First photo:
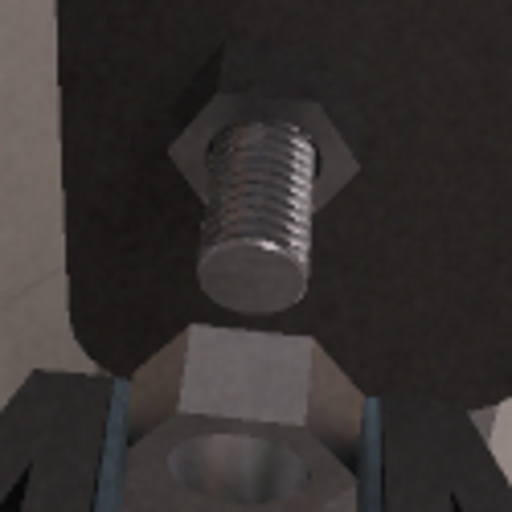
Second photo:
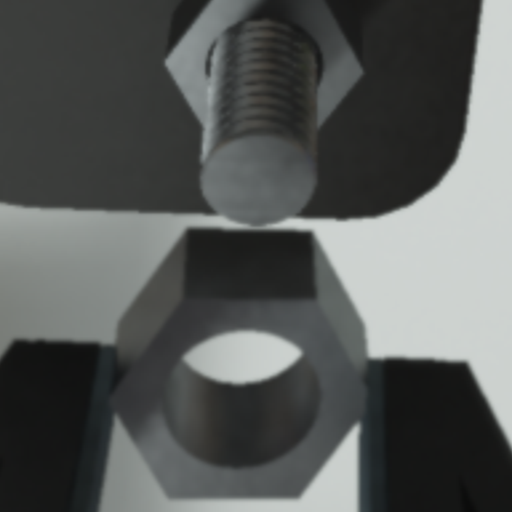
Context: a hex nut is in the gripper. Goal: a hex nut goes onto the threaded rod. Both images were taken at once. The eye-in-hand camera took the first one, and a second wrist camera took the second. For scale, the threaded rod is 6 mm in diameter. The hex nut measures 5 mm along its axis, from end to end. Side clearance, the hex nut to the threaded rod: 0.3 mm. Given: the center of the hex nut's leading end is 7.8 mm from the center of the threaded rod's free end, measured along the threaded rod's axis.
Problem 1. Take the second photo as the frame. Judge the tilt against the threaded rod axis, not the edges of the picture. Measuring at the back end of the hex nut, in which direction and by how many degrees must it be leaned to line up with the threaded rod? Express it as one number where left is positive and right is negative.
+2°
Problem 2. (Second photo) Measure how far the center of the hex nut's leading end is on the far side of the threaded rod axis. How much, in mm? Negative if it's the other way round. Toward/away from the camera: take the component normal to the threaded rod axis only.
1.1
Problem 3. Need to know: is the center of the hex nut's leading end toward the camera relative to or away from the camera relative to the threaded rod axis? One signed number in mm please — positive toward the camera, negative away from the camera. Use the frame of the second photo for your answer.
-1.1
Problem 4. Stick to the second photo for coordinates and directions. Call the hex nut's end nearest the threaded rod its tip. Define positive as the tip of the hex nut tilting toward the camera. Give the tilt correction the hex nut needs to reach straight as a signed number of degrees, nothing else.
6
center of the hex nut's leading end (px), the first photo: (249, 381)
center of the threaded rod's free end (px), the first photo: (252, 280)
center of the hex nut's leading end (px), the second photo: (242, 318)
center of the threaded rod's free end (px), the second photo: (258, 181)
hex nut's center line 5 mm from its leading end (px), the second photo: (242, 399)
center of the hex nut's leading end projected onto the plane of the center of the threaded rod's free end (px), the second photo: (250, 199)
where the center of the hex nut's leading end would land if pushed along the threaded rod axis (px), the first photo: (259, 266)
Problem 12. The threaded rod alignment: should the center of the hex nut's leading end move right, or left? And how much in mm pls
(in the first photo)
0.3 mm left
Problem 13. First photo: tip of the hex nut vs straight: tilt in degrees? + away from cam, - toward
-6°
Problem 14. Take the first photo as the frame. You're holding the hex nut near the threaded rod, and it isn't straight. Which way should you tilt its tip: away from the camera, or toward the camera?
away
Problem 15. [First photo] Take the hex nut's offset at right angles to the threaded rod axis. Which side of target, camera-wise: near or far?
Near.
